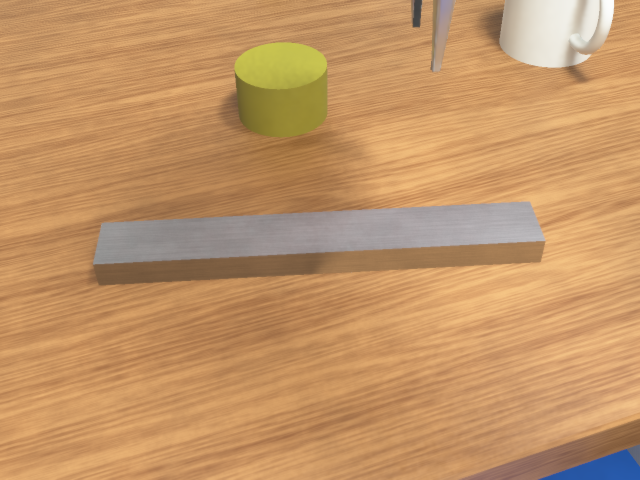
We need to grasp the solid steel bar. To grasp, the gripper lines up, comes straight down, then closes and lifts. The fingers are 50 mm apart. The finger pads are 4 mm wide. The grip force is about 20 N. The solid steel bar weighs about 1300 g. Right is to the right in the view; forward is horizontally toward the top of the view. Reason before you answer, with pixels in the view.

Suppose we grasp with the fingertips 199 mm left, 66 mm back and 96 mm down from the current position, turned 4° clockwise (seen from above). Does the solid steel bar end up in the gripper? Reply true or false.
Open fingertips: (99, 222) and (85, 279)
Their height above the table: 6 mm
Way in: clear.
Between the pads: nothing. They close 3 mm to the side of it.
Answer: false
